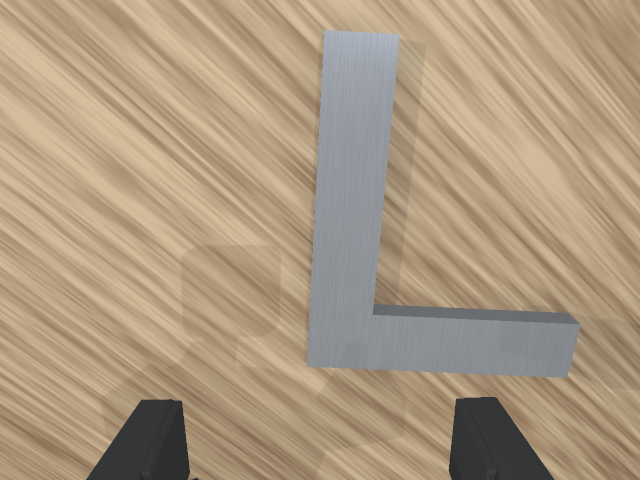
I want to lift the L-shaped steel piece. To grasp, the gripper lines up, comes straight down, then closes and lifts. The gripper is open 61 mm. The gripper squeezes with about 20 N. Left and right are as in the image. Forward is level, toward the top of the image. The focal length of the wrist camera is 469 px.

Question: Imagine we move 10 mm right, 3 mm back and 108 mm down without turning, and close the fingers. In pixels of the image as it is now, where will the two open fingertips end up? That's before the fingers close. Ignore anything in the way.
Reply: (272, 272) and (407, 271)

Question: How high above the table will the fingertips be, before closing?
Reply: 15 mm

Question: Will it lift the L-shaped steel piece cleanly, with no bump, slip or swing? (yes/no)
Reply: no
